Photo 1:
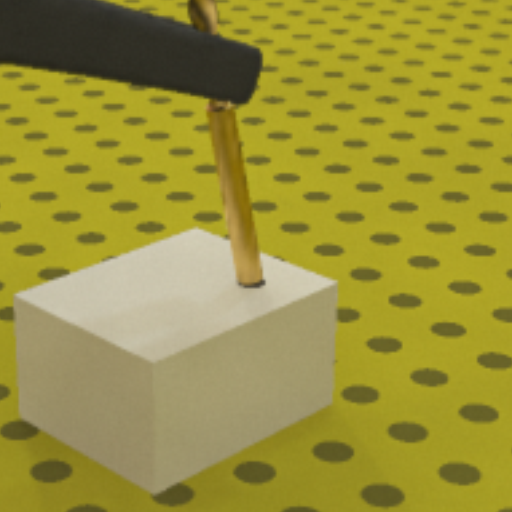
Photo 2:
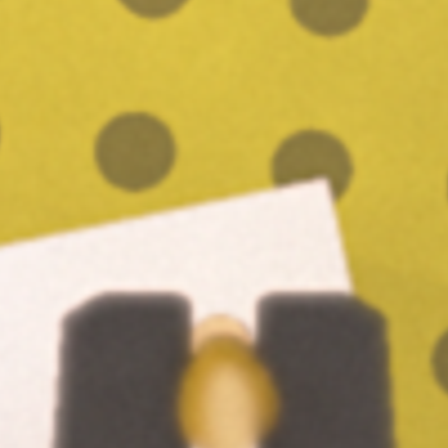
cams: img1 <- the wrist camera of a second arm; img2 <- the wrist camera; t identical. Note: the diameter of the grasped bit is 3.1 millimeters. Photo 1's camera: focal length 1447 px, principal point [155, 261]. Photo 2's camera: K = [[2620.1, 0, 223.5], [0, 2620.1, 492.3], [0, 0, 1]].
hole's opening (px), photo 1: [251, 282]
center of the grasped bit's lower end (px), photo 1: [250, 279]
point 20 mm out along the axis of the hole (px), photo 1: [254, 118]
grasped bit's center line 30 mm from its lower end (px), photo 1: [208, 41]
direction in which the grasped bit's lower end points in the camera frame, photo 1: [0.18, 0.85, 0.49]
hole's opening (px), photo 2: [221, 347]
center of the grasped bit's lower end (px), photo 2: [219, 347]
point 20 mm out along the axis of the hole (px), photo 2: [223, 271]
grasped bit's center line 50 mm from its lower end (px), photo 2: [230, 416]
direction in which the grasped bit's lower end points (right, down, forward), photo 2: [-0.01, -0.10, 1.00]
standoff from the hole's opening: 0.4 mm
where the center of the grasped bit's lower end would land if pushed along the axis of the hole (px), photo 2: [219, 348]
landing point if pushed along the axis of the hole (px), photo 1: [250, 282]
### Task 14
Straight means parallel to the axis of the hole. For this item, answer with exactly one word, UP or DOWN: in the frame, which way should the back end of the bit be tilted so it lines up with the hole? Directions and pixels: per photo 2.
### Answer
UP
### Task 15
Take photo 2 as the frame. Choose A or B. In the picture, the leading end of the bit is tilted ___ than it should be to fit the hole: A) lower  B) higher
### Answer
B
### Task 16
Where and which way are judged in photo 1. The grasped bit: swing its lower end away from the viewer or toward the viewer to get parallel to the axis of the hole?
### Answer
toward
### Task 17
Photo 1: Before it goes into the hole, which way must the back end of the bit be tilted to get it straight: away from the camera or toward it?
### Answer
The back end must be tilted 7° away from the camera.
